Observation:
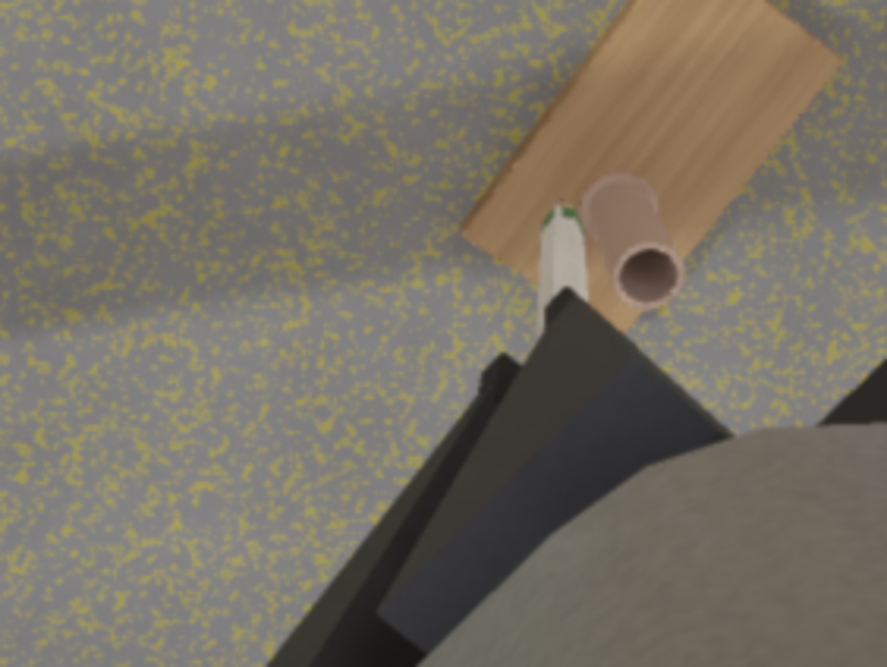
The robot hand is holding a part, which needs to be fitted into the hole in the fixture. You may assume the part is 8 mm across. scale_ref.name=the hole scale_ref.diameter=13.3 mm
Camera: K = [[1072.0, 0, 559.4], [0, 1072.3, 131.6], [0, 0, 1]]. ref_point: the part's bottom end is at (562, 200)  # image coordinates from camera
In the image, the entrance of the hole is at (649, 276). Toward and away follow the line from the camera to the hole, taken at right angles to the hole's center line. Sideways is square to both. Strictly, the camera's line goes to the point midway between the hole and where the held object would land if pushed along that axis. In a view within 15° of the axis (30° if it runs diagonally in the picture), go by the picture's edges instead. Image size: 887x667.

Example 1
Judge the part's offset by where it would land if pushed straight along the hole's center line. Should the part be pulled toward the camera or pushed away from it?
pushed

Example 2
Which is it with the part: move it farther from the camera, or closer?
Move it farther from the camera, 27 mm.

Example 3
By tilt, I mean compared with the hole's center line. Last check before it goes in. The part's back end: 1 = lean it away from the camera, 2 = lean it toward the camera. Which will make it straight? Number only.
1

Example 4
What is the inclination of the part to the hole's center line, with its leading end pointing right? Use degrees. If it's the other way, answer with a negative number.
4.0

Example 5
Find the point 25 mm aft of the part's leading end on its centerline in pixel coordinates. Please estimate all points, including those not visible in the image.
(562, 235)

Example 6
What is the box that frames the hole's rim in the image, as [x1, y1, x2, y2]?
[619, 249, 677, 303]

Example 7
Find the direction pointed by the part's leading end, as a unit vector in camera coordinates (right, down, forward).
[0.00, -0.20, 0.98]

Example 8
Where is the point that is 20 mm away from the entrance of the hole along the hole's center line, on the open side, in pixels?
(666, 316)

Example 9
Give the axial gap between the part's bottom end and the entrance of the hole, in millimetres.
6 mm

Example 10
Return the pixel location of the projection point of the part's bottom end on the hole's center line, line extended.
(654, 288)

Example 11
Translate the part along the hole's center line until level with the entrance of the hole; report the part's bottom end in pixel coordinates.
(559, 190)

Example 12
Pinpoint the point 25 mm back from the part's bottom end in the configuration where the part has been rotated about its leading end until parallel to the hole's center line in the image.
(576, 246)
